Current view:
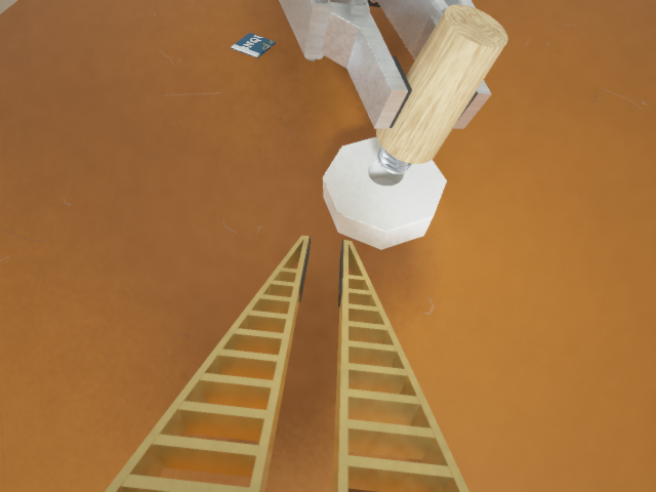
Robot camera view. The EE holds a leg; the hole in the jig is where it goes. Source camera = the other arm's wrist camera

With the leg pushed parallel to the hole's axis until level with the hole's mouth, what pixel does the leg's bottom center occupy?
(389, 174)

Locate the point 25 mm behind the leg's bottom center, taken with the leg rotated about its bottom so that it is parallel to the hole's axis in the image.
(402, 116)

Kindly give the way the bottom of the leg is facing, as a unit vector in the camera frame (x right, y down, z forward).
[-0.22, 0.45, 0.87]

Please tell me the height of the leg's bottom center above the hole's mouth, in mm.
9.0

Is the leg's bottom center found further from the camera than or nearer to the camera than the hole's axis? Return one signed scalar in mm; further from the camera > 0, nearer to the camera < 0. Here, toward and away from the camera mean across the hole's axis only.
-1.2

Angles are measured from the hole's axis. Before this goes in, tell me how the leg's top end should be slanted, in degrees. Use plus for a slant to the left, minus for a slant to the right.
+15°

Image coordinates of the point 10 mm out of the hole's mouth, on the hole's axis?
(389, 157)

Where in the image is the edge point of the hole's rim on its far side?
(388, 158)

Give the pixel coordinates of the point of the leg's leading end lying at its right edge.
(407, 166)

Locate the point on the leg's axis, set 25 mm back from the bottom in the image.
(419, 118)

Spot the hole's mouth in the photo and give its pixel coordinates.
(386, 171)

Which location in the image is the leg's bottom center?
(392, 161)
